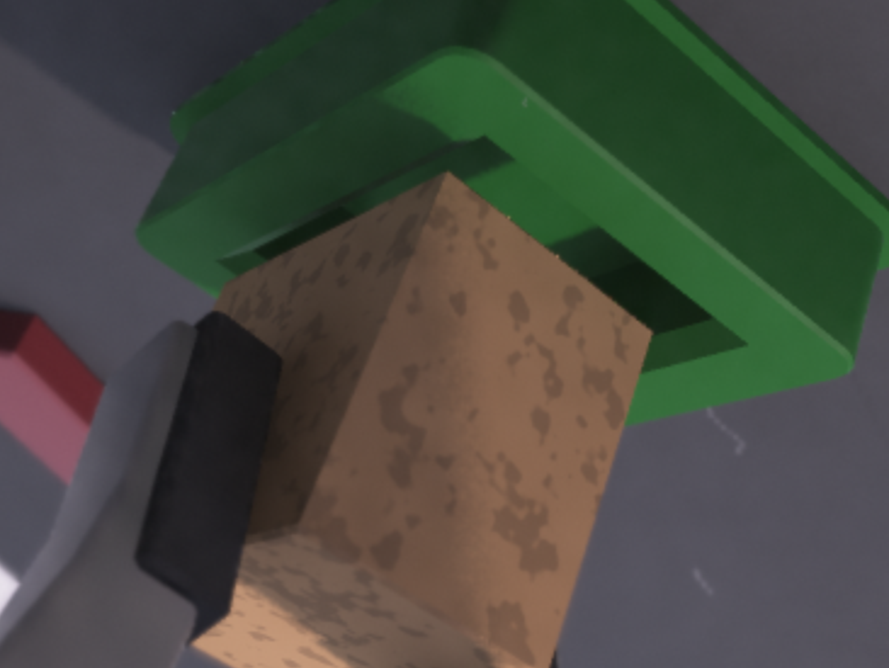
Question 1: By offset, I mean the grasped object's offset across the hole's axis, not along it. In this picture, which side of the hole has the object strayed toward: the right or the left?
It has strayed toward the left.

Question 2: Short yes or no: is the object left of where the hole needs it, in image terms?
Yes

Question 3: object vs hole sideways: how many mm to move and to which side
2.7 mm, right

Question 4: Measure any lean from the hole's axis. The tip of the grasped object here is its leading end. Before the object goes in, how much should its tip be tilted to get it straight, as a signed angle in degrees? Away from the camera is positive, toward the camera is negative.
-2°

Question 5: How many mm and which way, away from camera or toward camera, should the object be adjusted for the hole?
4.1 mm away from the camera.

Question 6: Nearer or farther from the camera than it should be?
nearer
